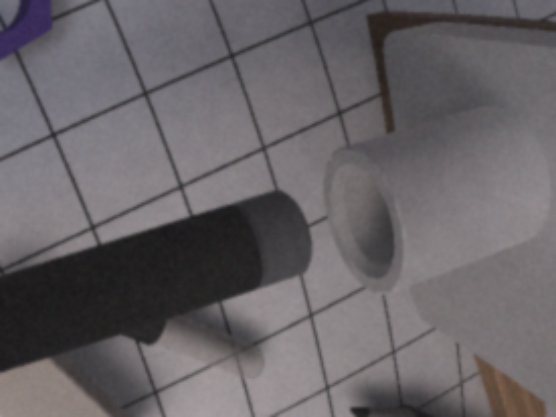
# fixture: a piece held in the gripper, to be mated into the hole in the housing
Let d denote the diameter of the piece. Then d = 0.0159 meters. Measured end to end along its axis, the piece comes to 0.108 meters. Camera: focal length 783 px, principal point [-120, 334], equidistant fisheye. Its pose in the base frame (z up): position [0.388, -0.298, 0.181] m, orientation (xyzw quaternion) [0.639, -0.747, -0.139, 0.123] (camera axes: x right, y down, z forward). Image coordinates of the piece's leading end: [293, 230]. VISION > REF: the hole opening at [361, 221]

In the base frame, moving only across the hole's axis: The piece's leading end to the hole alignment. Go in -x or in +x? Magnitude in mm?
0.2 mm -x
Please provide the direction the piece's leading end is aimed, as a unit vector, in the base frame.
[0.17, -0.99, 0.00]
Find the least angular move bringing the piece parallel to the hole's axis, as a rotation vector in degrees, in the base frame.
[0, 0, 0]
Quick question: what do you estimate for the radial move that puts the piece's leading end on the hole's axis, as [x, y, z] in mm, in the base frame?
[-0.2, 0.0, 5.3]
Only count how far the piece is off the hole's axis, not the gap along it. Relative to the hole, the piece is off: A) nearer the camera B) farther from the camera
B
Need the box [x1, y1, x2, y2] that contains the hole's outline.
[336, 174, 388, 268]
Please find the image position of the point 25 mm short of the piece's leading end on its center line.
[170, 270]
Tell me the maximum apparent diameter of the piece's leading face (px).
77
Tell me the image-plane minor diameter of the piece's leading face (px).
31
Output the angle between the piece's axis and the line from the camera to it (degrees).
65
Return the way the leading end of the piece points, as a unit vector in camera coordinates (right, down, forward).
[0.95, -0.30, -0.11]
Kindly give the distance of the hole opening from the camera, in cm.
14.8 cm
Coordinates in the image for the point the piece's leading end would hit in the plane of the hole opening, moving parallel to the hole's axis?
[345, 213]
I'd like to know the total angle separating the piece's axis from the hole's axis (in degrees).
0
